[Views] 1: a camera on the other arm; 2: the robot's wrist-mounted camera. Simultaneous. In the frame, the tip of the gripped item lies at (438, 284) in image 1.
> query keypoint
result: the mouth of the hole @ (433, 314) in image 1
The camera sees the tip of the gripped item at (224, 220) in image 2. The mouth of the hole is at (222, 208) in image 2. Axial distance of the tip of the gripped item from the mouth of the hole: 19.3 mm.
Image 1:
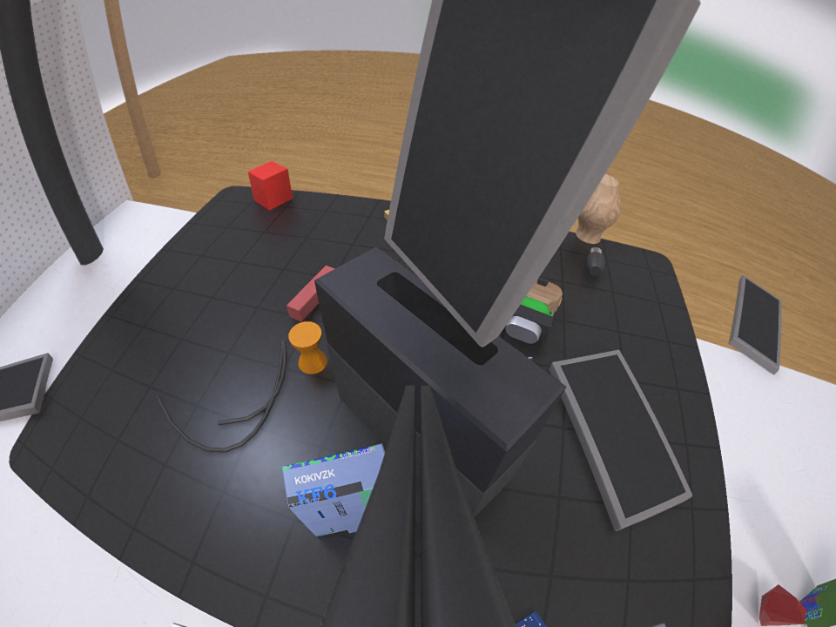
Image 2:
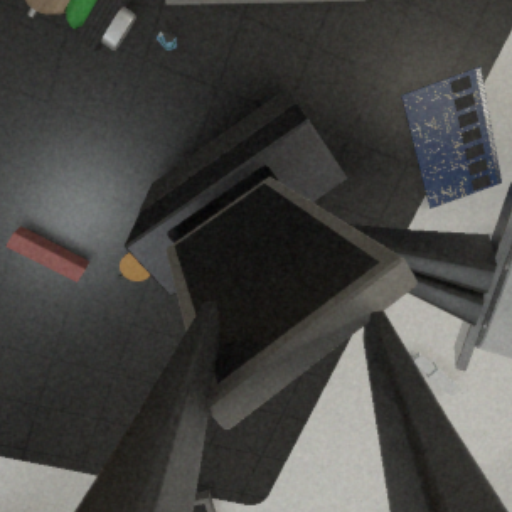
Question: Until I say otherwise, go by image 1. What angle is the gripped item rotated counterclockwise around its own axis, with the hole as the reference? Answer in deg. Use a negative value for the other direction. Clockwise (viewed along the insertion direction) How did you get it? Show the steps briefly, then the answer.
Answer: Across its tip, its midline runs from (393, 235) to (488, 340)
Matched to the hole, that would run from (390, 237) to (492, 338)
So it's rolled about 4° clockwise
Answer: -4
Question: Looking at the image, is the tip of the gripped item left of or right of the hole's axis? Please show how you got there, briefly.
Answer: Tip at (438, 284), hole at (433, 314)
Gap along the axis ≈ 19.3 mm
Pushed straight in, it lands at (435, 315)
Its miss has a component of 2.3 px right
Scale that way ≈ 2.18 px/mm
Offset = 2.3 / 2.18 = 1.1 mm
Answer: right
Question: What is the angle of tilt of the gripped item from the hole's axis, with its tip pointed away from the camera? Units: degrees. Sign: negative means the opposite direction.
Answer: +10
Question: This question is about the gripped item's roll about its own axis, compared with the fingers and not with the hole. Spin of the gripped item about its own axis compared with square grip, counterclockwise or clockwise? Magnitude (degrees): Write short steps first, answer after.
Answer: Across its tip, its midline runs from (393, 235) to (488, 340)
Square in the fingers, that would run from (428, 229) to (450, 353)
So it's rolled about 32° counterclockwise
Answer: 32° counterclockwise
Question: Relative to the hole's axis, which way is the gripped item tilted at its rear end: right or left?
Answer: right
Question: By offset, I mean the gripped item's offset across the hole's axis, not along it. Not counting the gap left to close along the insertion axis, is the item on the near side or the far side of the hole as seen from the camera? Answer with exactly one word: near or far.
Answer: near
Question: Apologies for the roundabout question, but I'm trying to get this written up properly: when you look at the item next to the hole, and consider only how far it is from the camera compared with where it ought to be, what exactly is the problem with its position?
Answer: It's too close to the camera
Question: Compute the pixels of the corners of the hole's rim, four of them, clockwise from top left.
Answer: (374, 282), (395, 270), (501, 349), (480, 367)
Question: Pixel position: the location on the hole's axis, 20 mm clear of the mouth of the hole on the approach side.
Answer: (436, 281)
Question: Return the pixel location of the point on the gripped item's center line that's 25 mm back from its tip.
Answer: (453, 245)
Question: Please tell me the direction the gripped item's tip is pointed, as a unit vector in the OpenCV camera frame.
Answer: [-0.18, 0.53, 0.83]
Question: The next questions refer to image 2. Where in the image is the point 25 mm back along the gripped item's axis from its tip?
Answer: (233, 232)
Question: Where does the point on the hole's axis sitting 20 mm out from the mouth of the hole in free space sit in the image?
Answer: (221, 222)
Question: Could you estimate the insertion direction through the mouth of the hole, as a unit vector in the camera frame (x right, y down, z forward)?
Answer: [-0.11, -0.36, 0.93]
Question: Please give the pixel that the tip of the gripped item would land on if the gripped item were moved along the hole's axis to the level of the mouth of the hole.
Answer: (224, 206)
